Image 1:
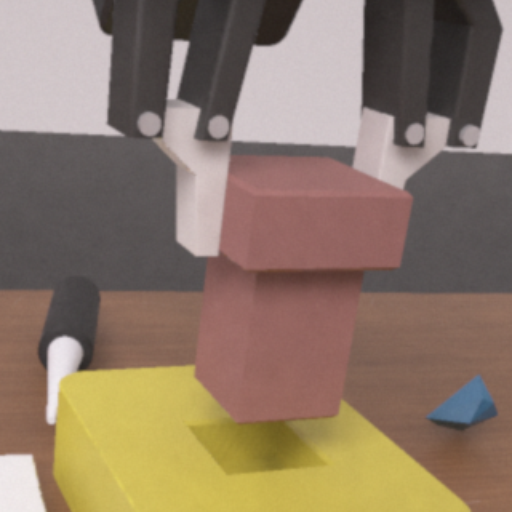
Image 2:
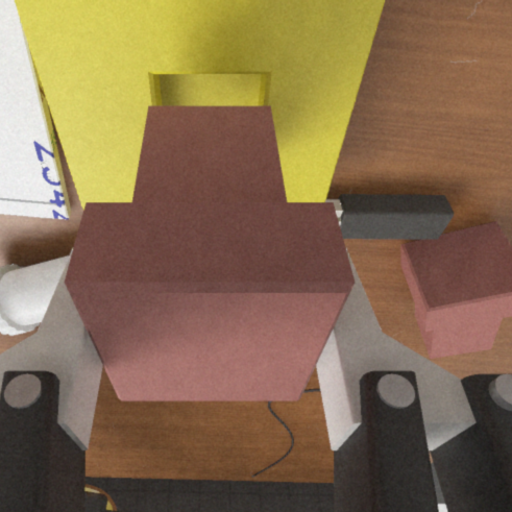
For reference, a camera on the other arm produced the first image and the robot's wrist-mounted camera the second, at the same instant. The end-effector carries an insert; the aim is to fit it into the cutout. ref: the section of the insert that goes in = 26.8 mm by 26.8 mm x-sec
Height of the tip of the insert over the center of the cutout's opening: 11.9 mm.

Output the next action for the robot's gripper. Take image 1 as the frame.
It's lined up and straight, so push it straight in.
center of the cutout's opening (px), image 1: (257, 442)
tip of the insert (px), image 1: (263, 399)
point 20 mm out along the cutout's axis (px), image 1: (267, 369)
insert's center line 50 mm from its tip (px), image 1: (292, 200)
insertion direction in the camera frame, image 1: [-0.09, 0.92, 0.38]
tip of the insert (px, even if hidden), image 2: (209, 157)
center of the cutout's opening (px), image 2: (209, 130)
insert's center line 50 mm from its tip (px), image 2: (209, 326)
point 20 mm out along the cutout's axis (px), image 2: (209, 177)
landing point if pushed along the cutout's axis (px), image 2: (209, 131)
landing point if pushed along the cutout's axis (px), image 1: (257, 442)
